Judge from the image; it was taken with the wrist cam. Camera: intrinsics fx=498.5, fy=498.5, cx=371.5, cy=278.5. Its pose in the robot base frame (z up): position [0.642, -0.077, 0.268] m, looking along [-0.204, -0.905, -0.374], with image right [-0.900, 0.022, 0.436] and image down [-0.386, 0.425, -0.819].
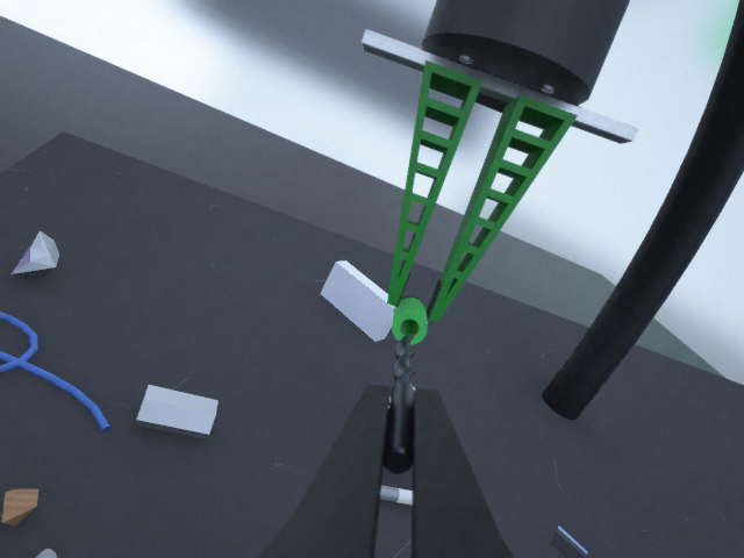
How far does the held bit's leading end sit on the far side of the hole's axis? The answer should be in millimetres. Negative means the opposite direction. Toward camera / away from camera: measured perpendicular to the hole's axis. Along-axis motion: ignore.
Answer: -1

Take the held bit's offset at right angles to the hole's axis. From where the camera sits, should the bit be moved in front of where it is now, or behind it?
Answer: behind

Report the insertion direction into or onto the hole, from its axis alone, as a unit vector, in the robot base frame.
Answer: [-0.18, -0.97, -0.13]

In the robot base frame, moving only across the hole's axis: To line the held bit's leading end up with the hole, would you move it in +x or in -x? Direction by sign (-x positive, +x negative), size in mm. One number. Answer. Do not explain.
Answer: 1

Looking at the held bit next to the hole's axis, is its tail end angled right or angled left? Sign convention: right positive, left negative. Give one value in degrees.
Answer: 0

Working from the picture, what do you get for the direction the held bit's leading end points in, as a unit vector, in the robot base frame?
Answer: [-0.19, -0.97, -0.14]
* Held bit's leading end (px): (406, 339)
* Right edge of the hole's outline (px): (419, 328)
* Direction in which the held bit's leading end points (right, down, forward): [0.09, -0.23, 0.97]
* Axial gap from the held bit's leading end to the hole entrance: 17 mm
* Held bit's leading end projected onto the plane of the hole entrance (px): (407, 325)
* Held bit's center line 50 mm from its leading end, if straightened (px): (403, 399)
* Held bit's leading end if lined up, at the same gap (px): (409, 342)
